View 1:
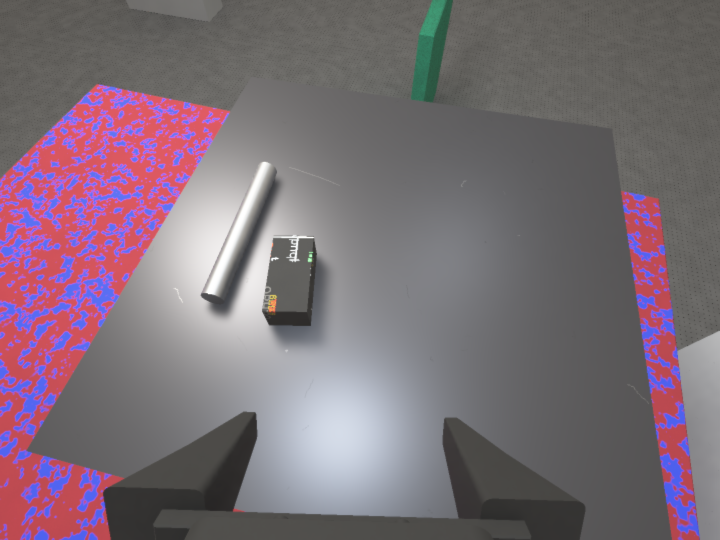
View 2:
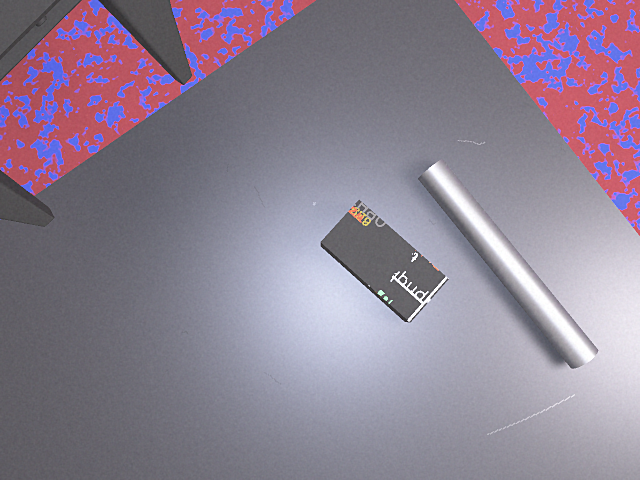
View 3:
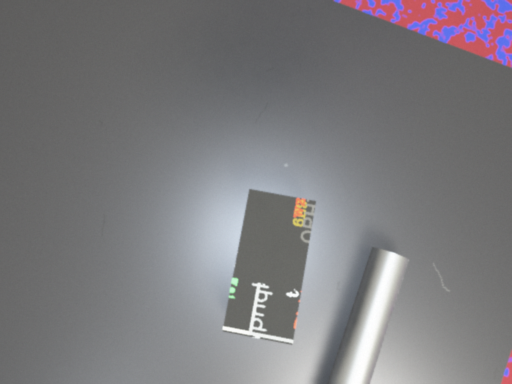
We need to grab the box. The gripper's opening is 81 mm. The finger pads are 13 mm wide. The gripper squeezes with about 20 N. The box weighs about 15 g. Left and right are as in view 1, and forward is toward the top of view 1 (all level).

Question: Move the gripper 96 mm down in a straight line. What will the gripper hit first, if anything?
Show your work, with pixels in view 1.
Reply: Path of the gripper's tip: [349, 427] to [352, 451]
Height above the table: 106 mm to 10 mm
Nothing is in the way.
Answer: Nothing
